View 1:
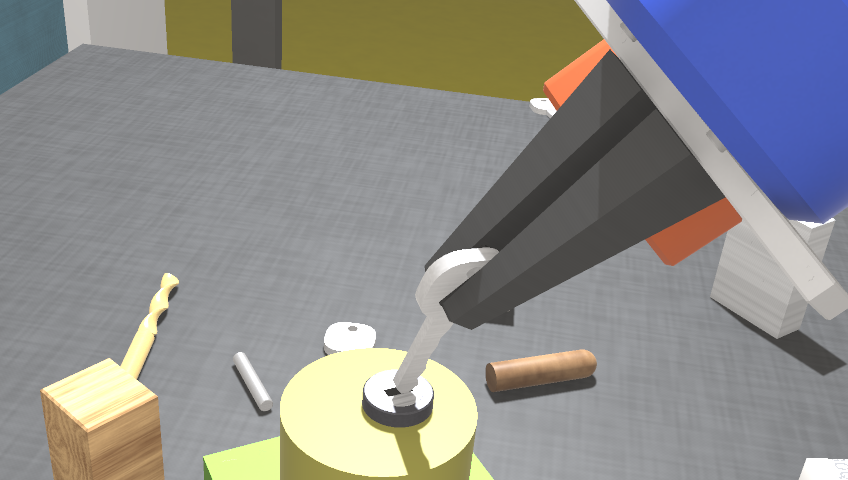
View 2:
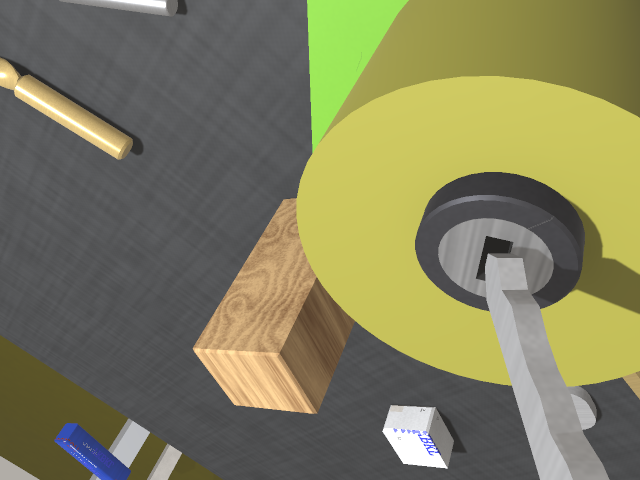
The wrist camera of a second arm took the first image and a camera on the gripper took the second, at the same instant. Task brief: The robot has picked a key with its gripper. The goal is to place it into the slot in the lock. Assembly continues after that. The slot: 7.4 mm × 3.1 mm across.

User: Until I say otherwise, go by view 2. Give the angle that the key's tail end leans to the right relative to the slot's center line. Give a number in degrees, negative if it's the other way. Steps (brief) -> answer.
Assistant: Tip at (498, 260)
20 mm back along its center line: (548, 406)
If it were straight, that would be at (465, 409)
The difference has a component of 80.9 px to the right
At about 11.63 px/mm, that's 80.9 / 11.63 = 7.0 mm
Its tail end leans asin(7.0 / 20) = 20° that way, so its tip points to the left
Final answer: +20
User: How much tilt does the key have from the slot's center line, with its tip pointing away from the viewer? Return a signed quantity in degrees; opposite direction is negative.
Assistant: +6
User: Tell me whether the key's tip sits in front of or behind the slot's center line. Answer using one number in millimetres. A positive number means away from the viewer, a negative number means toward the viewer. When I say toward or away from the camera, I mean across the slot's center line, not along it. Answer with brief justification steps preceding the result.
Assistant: View 2: tip at (498, 260), slot at (493, 260)
View 1: tip at (402, 388), slot at (398, 390)
Let g be the gap along the axis, d the offset away from view 2's camera, and s the offset to the right in view 2
s ≈ 0.5 mm
In view 2 it looks -0.2 mm out along the axis: 0.71 g + 0.7 d = -0.2
In view 1 it looks 0.6 mm out along the axis: 0.78 g - 0.31 d - 0.54 s = 0.6
Solving: g = 0.7 mm, d = -1.0 mm
Final answer: -1.0
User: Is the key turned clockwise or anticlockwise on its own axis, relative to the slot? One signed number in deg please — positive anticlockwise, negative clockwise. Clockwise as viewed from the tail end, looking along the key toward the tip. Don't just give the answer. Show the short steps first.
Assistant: Across its tip, its midline runs from (486, 260) to (510, 260)
Matched to the slot, that would run from (486, 260) to (510, 260)
So it's rolled about 0°
Final answer: 0
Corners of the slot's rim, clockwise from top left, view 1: (383, 390), (408, 384), (413, 390), (388, 397)
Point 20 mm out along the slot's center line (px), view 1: (403, 328)
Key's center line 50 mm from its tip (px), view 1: (470, 266)
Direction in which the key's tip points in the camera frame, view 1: [-0.32, 0.67, 0.67]
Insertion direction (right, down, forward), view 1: [-0.07, 0.87, 0.49]
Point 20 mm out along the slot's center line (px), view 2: (460, 406)
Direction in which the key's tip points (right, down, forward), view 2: [0.00, -0.63, 0.78]
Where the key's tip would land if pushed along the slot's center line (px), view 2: (499, 256)
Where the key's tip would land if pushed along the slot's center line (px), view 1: (402, 390)
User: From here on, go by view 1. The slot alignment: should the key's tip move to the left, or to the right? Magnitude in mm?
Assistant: Left, 1.1 mm
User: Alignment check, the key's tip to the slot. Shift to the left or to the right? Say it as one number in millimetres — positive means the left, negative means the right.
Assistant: +1.1
